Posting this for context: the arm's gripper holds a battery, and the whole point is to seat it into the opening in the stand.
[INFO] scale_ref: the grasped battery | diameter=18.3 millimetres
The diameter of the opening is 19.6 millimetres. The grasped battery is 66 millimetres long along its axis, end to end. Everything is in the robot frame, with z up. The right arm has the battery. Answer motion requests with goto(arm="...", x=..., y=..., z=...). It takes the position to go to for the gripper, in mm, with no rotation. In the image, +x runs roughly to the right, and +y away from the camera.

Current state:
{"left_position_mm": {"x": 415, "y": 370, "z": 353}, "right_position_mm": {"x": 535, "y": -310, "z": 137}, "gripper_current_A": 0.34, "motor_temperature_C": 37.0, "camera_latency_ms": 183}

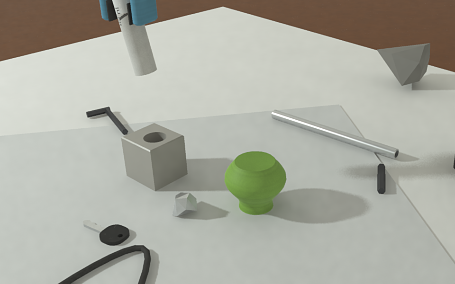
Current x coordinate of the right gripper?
535 mm
